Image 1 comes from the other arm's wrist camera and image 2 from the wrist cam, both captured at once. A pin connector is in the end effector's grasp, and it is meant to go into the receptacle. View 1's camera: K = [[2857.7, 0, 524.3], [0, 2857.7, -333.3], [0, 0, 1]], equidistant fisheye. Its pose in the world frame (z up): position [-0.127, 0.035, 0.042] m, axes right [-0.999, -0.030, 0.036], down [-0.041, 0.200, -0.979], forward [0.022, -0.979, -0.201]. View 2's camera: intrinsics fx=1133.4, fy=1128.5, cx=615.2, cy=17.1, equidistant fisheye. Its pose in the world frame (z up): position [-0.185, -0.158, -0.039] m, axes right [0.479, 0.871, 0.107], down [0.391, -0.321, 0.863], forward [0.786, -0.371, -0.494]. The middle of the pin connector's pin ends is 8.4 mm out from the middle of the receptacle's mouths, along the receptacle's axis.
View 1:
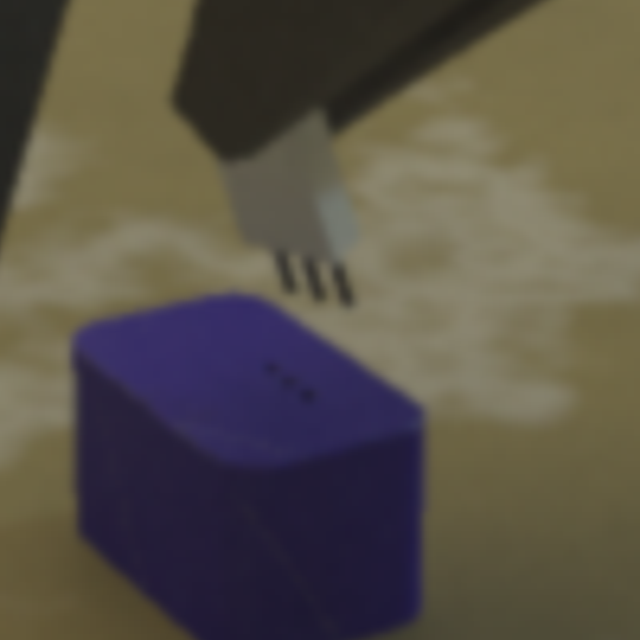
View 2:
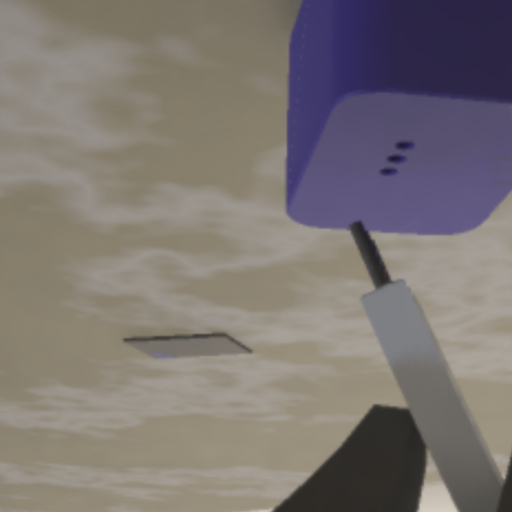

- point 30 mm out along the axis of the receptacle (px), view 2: (409, 449)

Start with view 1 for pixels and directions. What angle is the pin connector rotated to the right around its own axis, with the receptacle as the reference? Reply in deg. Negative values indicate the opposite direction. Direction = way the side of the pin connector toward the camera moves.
23

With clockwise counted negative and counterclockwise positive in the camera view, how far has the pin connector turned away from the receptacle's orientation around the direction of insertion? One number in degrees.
+23°
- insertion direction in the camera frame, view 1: [-0.04, 0.98, 0.20]
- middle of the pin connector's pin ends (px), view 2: (361, 233)
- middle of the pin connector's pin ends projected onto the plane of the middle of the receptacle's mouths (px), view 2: (360, 156)

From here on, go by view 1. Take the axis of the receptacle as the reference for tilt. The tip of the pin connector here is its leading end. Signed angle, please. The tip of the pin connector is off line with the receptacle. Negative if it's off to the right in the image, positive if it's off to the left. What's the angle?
-15°
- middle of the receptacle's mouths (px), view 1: (288, 381)
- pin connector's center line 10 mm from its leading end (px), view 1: (295, 222)
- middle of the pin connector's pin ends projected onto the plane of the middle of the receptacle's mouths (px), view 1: (319, 372)
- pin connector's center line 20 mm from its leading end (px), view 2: (444, 416)

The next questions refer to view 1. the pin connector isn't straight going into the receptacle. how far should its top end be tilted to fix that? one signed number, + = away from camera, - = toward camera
+15°

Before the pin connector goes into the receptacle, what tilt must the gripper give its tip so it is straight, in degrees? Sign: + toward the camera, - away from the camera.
+15°

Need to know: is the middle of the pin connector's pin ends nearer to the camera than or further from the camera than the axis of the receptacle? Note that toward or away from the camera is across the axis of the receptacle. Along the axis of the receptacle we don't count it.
further

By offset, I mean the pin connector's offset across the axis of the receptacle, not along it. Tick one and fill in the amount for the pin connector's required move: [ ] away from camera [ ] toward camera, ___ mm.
Toward camera, 2.1 mm

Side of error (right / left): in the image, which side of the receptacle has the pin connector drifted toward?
Right
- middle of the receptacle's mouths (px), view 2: (396, 159)
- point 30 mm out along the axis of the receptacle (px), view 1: (290, 103)
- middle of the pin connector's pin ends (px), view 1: (320, 297)
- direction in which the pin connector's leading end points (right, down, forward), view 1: [0.20, 0.87, 0.45]

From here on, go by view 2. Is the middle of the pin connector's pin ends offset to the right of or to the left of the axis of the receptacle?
left
